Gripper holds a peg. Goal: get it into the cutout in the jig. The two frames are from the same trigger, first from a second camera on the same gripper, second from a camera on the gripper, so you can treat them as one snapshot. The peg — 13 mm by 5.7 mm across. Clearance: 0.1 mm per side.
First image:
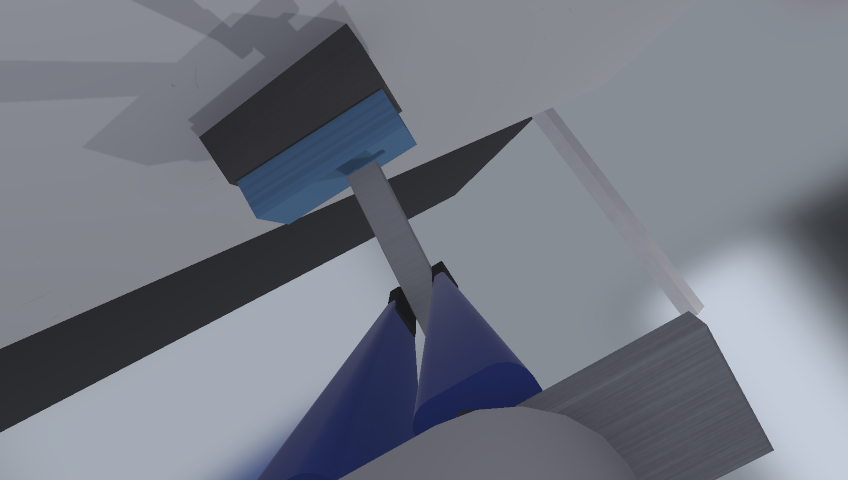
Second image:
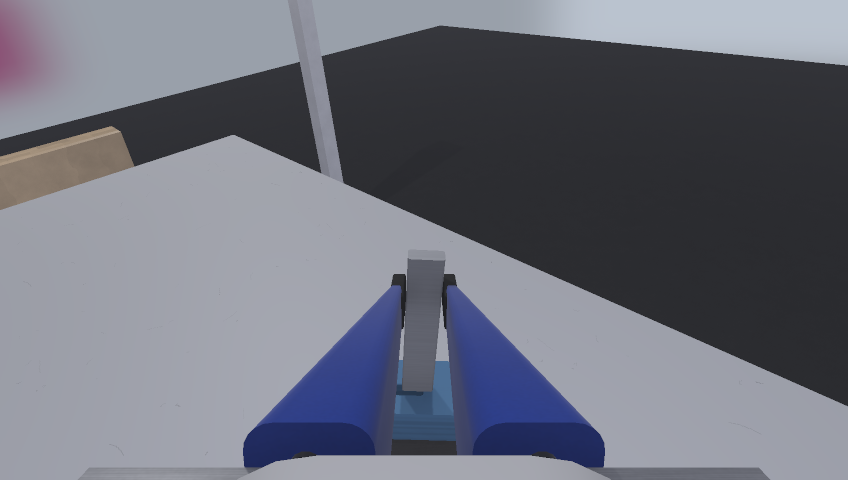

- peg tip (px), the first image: (362, 170)
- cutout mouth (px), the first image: (369, 160)
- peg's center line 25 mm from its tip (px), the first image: (391, 227)
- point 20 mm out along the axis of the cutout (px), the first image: (395, 204)
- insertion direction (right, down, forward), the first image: [-0.50, -0.86, 0.11]
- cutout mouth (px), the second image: (407, 389)
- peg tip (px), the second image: (417, 385)
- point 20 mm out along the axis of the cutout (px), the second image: (406, 354)
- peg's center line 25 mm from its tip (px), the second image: (420, 344)
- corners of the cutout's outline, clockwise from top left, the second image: (392, 383), (423, 384), (422, 395), (391, 394)
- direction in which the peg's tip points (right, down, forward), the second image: [-0.05, 0.82, 0.57]
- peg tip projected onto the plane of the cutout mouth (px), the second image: (417, 389)
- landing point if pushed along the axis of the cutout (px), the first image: (360, 166)
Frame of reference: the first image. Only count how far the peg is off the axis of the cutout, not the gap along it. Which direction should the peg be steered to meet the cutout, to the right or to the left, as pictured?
It should be steered to the right.
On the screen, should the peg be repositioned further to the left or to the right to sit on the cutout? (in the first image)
It should be repositioned further to the right.
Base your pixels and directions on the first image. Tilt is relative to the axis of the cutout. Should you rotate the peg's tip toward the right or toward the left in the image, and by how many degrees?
Toward the left, 3°
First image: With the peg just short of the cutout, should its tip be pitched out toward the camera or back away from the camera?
Out toward the camera
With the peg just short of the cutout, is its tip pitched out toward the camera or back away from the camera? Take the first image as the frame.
Back away from the camera
